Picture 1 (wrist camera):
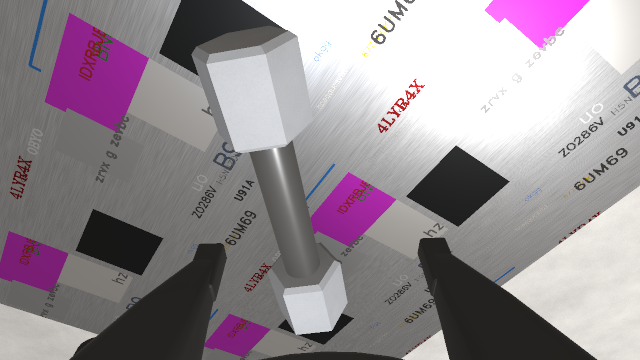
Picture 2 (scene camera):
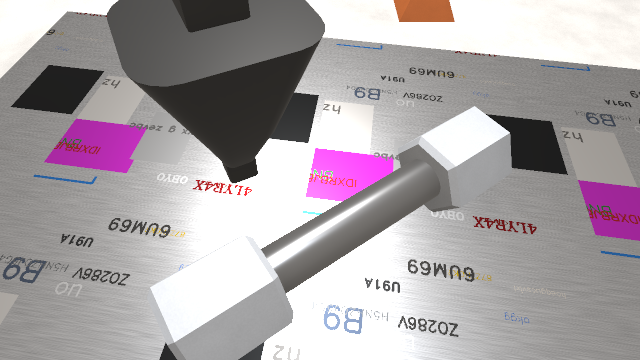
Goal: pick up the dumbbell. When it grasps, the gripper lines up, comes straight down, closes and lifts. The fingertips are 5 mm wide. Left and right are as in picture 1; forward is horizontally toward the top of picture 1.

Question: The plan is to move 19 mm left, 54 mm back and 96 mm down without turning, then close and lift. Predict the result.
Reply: It's held firmly, and lifts cleanly.
